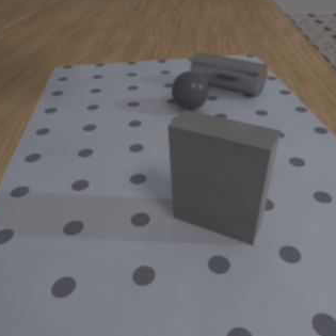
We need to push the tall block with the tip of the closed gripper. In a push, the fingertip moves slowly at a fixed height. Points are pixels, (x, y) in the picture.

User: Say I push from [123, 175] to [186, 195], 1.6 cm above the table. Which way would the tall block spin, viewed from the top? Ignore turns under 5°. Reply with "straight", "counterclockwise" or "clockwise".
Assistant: straight

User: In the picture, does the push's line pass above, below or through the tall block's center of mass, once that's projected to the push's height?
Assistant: Through it

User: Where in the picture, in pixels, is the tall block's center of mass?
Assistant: [219, 180]
